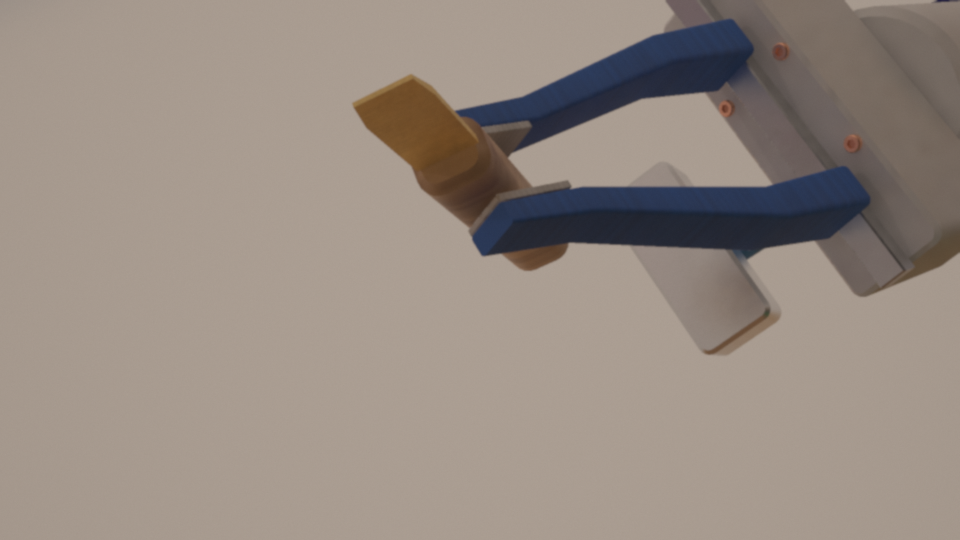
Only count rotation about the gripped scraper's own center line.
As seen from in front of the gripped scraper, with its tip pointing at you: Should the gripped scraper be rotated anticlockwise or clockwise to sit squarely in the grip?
Anticlockwise
